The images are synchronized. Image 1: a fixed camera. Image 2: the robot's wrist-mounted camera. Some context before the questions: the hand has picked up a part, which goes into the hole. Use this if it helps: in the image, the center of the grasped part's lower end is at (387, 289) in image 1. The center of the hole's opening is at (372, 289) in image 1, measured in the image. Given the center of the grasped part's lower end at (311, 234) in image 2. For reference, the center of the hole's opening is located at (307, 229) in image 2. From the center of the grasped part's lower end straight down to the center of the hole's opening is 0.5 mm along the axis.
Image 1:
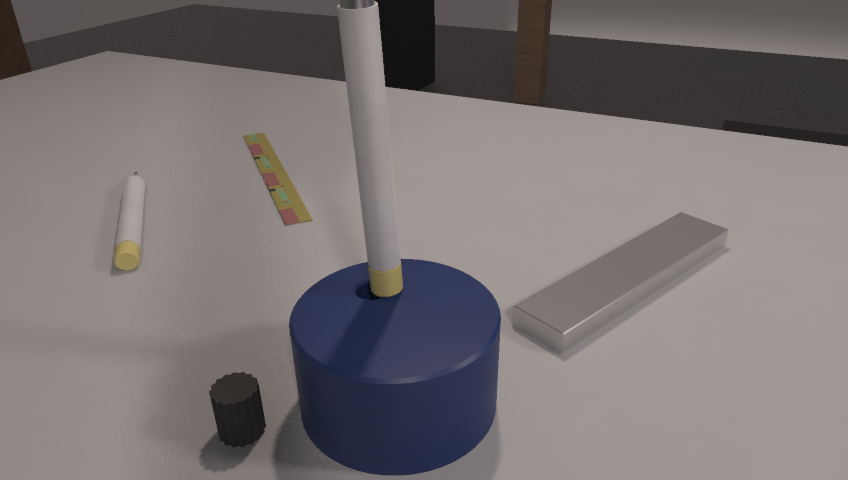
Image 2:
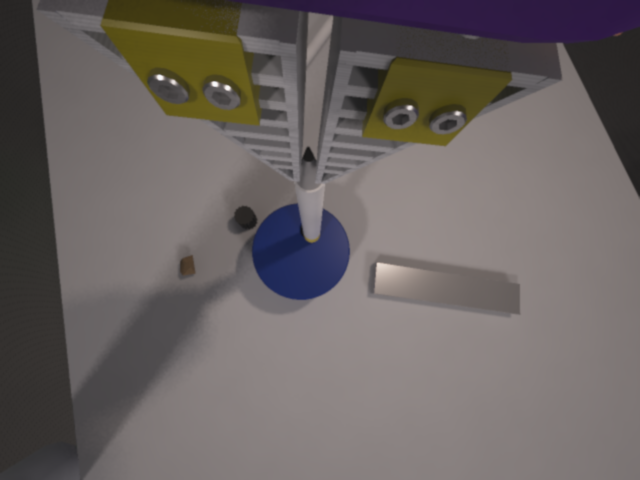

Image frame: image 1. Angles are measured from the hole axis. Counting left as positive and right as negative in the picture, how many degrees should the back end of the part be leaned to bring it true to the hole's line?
-3°
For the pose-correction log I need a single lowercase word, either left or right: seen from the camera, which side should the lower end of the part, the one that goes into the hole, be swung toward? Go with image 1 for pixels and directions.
left
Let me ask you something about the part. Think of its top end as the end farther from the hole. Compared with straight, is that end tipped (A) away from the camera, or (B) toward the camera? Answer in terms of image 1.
B
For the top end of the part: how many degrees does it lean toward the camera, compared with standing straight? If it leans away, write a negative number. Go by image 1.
+2°
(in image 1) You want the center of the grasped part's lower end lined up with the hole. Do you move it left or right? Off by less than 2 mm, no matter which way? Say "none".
Left
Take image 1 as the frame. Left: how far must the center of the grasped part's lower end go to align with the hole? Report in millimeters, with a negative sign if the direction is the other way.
+6.2
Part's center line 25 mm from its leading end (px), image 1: (381, 239)
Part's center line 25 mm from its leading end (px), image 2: (311, 228)
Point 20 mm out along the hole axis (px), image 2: (308, 223)
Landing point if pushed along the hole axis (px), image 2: (311, 235)
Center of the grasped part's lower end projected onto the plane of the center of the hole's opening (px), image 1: (387, 290)
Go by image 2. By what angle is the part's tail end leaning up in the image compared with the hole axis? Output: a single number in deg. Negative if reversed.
0
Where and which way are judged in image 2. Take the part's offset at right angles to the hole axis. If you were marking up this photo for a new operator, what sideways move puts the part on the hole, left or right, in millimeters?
Left, 3.6 mm
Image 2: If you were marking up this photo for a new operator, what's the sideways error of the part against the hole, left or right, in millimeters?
Right, 3.6 mm
